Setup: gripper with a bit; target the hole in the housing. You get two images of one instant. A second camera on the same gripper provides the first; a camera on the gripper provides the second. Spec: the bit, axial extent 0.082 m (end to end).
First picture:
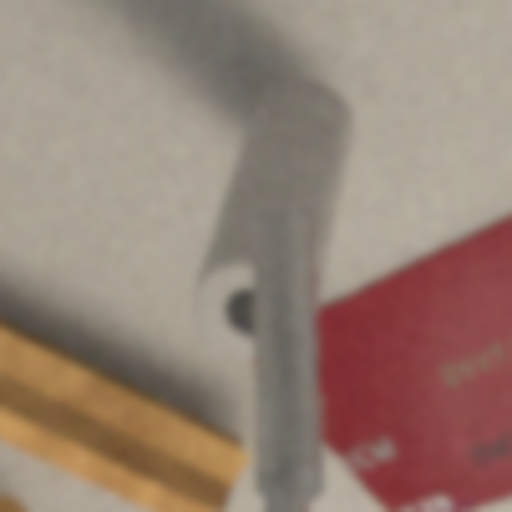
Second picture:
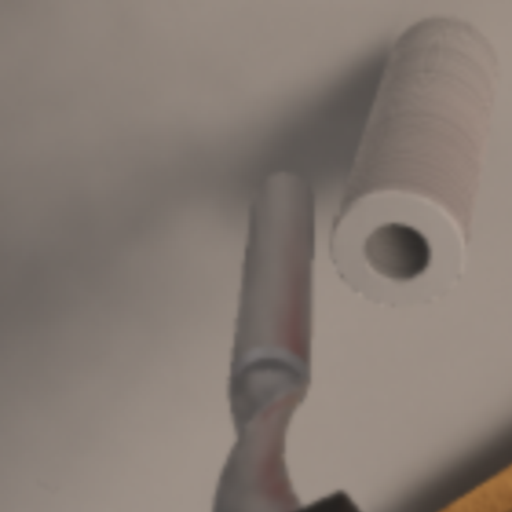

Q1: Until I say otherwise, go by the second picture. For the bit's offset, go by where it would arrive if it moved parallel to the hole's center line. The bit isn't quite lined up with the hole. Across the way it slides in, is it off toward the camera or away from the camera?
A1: toward
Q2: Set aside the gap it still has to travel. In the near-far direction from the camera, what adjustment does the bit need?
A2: Move it farther from the camera.
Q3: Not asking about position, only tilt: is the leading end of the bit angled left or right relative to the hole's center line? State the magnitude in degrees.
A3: Left, 8°
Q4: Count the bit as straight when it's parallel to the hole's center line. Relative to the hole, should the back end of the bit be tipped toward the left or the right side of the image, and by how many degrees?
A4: Toward the left side, 8 degrees
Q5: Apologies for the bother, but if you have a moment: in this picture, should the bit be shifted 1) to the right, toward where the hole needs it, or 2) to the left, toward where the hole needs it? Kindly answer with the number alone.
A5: 1
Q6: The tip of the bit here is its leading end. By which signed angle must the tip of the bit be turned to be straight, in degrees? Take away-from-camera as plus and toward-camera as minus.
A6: -11°
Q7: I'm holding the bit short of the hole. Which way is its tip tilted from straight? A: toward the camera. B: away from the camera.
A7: B
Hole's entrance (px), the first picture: (253, 314)
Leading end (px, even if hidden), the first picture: (283, 230)
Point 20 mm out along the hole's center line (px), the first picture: (223, 423)
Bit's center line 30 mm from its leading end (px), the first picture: (288, 437)
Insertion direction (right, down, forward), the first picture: [0.15, -0.75, 0.64]
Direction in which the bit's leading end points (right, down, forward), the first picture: [-0.02, -0.86, 0.52]
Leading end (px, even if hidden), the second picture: (283, 200)
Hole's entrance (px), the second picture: (396, 253)
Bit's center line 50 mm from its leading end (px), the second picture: (262, 481)
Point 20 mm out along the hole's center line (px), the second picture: (367, 367)
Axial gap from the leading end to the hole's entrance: 1 mm
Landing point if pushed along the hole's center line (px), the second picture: (285, 196)
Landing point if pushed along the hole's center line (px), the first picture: (284, 225)
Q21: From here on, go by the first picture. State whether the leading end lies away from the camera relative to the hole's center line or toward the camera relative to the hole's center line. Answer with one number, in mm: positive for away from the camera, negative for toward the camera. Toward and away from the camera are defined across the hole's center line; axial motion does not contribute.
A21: -14
